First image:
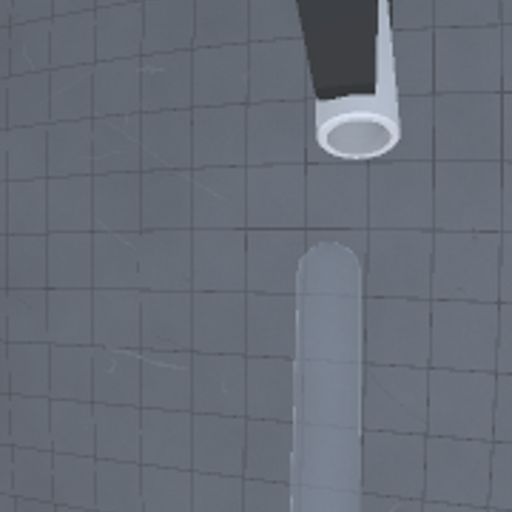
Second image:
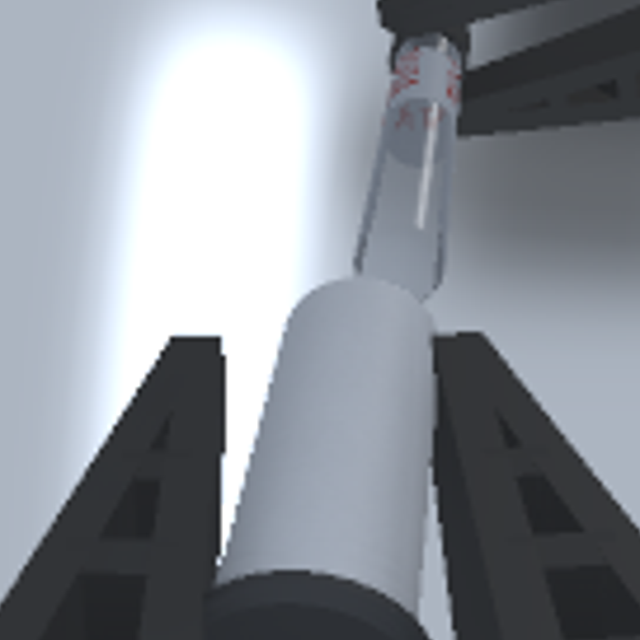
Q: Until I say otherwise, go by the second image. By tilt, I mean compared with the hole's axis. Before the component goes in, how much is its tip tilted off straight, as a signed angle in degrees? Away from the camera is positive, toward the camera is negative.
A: -2°

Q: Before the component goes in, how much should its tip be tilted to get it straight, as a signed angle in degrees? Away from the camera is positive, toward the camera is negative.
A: +2°

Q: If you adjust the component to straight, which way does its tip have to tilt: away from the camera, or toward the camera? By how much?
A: Away from the camera, 2 degrees

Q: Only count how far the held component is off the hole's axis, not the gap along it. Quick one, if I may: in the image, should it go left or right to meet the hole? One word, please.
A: left

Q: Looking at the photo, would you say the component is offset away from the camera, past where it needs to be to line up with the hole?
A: Yes
